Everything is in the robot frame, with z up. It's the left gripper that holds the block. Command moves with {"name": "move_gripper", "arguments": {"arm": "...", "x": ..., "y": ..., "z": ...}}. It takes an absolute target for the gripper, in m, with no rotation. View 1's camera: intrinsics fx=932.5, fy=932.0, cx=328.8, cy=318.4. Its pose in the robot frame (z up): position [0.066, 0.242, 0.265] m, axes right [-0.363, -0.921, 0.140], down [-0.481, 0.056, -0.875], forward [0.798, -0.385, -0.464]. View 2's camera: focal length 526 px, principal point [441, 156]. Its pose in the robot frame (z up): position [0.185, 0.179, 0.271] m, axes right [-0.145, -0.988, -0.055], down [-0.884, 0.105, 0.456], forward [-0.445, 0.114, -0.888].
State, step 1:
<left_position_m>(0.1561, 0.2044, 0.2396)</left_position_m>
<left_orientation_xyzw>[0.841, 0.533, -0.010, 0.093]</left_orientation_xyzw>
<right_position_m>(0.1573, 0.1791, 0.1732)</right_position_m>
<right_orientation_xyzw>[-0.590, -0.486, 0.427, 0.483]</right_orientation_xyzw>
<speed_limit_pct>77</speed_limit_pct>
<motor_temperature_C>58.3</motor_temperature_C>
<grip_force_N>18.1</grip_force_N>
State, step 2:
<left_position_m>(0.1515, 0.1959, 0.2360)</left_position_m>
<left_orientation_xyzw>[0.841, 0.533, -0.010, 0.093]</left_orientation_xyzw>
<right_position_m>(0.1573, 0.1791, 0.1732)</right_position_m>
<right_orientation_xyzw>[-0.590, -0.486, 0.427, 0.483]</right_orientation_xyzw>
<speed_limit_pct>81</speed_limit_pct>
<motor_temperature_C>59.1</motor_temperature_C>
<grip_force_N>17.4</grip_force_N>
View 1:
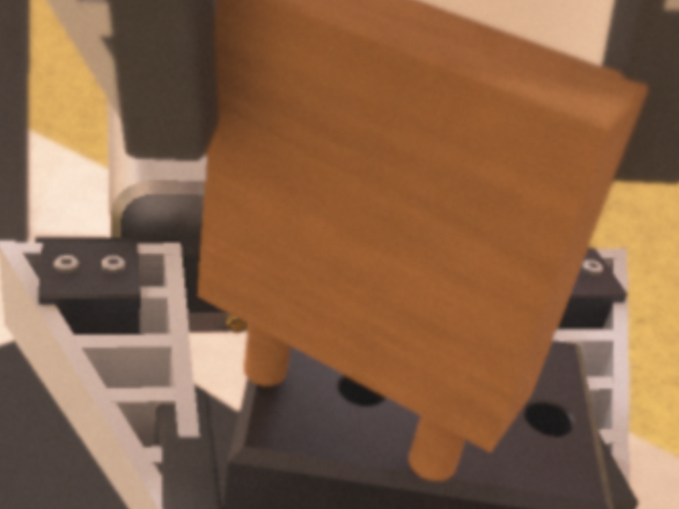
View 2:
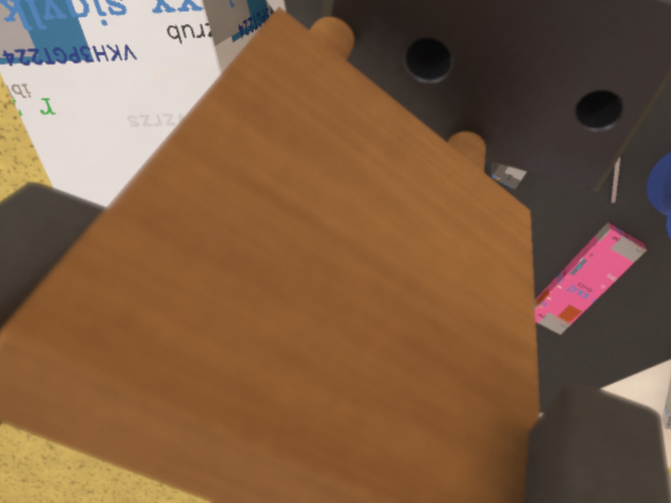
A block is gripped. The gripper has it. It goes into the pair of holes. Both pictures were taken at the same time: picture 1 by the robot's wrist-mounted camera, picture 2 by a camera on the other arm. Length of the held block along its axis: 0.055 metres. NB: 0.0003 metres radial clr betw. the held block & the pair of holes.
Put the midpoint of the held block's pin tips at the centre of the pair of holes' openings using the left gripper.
{"name": "move_gripper", "arguments": {"arm": "left", "x": 0.1509, "y": 0.1793, "z": 0.2369}}

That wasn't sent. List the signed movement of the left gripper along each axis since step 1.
(-0.0046, -0.0085, -0.0036)

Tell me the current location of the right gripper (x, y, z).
(0.1573, 0.1791, 0.1732)

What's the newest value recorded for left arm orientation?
[0.841, 0.533, -0.010, 0.093]
